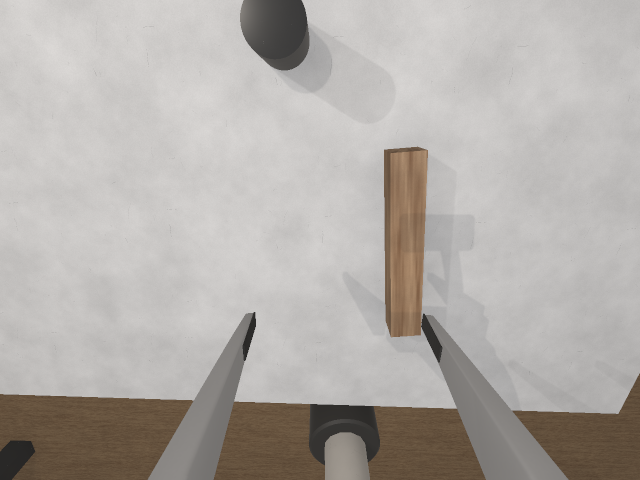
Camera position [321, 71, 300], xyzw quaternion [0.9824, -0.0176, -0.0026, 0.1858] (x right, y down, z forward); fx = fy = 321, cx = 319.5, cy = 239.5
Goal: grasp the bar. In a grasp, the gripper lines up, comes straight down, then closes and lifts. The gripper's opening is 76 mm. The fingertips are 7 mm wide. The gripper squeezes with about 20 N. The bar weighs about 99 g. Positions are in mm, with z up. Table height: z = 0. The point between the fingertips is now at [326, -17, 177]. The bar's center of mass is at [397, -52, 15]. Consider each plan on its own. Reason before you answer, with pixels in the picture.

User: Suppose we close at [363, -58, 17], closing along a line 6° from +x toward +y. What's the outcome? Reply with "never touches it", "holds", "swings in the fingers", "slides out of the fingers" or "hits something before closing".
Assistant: Open fingertips: [329, 261] and [408, 250]
Their height above the table: 17 mm
Way in: a finger hits the bar at [411, 252].
Answer: hits something before closing

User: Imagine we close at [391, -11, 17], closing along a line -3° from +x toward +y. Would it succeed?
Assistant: Open fingertips: [358, 206] and [441, 207]
Their height above the table: 17 mm
Way in: clear.
The fingers overlap it by 13 mm from their tips.
Width at the pads: 31 mm
Once gripped, the pads press on it about 5° from head-on.
Weight: about 99 g
Center of mass: [403, 248], 42 mm horizontally from the middle of where it's gripped
The pads can hold that.
Answer: Yes

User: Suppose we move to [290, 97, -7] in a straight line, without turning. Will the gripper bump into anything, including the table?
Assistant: Path of the gripper's tip: [339, 319] to [283, 82]
Height above the table: 177 mm to -7 mm
After 211 mm, a finger hits the table at [329, 83].
Answer: Yes.

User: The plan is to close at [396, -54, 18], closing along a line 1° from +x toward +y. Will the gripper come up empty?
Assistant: Open fingertips: [363, 253] and [442, 249]
Their height above the table: 18 mm
Way in: clear.
The fingers overlap it by 12 mm from their tips.
Width at the pads: 30 mm
Once gripped, the pads press on it head-on.
Weight: about 99 g
Center of mass: [403, 248], 2 mm horizontally from the middle of where it's gripped
The pads can hold that.
Answer: No.

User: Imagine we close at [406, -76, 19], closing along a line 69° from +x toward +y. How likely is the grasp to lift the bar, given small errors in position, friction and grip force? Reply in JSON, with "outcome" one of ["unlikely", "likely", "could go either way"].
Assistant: Open fingertips: [396, 303] and [429, 237]
Their height above the table: 19 mm
Way in: a finger hits the bar at [402, 310].
Answer: {"outcome": "unlikely"}

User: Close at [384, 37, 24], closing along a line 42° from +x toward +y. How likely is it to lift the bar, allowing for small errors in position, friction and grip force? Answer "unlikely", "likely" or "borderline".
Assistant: Open fingertips: [362, 186] and [433, 121]
Their height above the table: 24 mm
Way in: clear.
The fingers overlap it by 5 mm from their tips.
They only catch its edge, so the first finger pushes it aside.
Answer: unlikely

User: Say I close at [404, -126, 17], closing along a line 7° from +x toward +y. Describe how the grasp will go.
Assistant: Open fingertips: [370, 319] and [443, 309]
Their height above the table: 17 mm
Way in: clear.
The fingers overlap it by 12 mm from their tips.
Width at the pads: 30 mm
Once gripped, the pads press on it head-on.
Weight: about 99 g
Center of mass: [403, 248], 75 mm horizontally from the middle of where it's gripped
The pads can hold that.
Answer: It's held firmly, and lifts cleanly.

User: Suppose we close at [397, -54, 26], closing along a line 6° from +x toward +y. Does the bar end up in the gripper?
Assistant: Open fingertips: [365, 260] and [447, 249]
Their height above the table: 26 mm
Way in: clear.
The fingers overlap it by 3 mm from their tips.
Width at the pads: 30 mm
Once gripped, the pads press on it head-on.
Weight: about 99 g
Center of mass: [403, 248], 2 mm horizontally from the middle of where it's gripped
The pads can hold that.
Answer: Yes.
